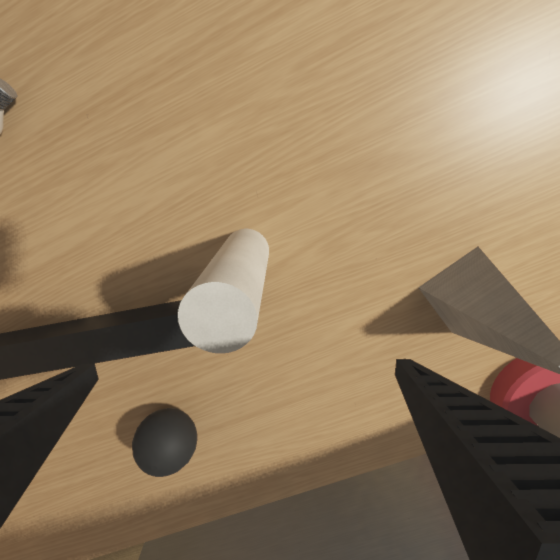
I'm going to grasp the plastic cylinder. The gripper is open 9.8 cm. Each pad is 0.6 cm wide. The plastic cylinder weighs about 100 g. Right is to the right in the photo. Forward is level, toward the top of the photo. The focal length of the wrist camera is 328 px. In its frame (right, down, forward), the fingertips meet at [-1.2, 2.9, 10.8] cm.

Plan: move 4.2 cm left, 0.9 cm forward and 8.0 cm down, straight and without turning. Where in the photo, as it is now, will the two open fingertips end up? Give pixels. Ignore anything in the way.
[96, 271] and [274, 267]

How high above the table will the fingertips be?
7.7 cm

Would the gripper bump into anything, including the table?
No.
